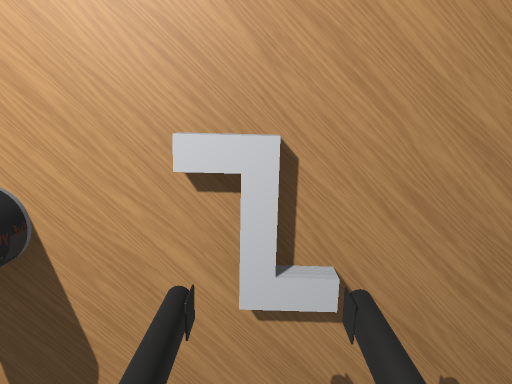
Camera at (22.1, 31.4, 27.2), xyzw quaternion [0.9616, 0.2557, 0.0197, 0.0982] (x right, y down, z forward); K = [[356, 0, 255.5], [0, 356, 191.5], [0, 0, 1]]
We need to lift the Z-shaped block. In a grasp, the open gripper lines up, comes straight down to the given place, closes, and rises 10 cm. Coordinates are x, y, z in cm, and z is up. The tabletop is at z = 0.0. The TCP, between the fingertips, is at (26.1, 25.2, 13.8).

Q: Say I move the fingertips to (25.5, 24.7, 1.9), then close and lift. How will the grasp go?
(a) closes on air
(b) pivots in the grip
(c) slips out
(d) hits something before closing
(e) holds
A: e

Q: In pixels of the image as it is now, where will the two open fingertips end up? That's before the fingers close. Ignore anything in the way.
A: (213, 222) and (296, 224)

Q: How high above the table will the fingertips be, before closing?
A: 1.9 cm

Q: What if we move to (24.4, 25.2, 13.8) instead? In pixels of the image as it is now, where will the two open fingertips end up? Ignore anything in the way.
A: (158, 282) and (308, 285)

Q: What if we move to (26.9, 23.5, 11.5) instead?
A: (202, 314) and (328, 316)

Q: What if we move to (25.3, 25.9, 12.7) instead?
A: (191, 268) and (331, 271)

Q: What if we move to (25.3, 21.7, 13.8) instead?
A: (142, 358) and (285, 361)

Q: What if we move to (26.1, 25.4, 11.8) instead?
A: (204, 275) and (335, 278)

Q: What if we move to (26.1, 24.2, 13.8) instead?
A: (183, 320) and (330, 323)

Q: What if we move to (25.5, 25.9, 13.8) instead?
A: (190, 282) and (341, 285)

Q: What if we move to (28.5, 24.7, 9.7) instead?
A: (245, 291) and (359, 293)
